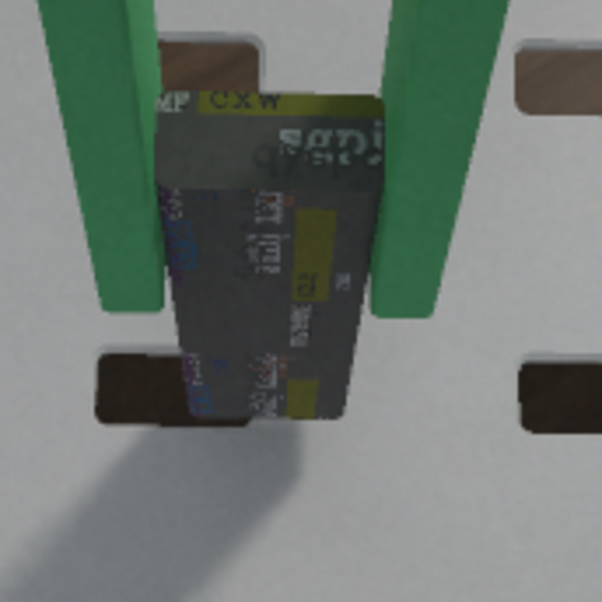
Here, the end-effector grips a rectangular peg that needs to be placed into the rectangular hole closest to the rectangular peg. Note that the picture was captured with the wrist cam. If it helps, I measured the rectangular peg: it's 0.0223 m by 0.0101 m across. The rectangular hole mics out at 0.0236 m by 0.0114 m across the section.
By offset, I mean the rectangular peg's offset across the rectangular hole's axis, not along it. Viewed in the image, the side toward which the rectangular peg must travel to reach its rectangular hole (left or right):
Left
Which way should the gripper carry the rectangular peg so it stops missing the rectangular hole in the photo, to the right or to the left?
It should carry it to the left.
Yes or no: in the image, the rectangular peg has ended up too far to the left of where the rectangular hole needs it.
No
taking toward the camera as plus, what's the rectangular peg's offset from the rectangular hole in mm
+3.7 mm
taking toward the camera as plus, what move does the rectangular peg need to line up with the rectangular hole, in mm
-3.7 mm
